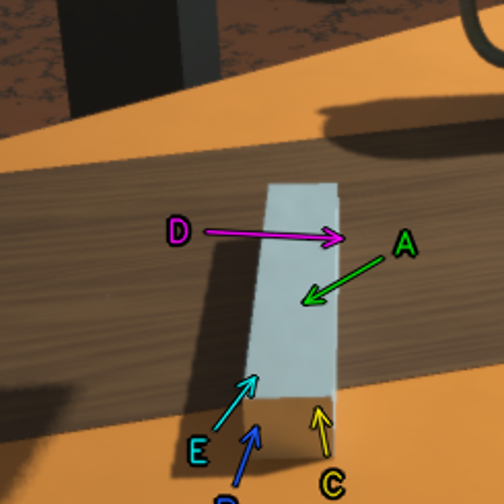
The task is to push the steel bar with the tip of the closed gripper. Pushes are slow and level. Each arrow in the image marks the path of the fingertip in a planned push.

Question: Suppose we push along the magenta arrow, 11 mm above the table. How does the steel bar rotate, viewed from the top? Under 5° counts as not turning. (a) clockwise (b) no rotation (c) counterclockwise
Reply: a
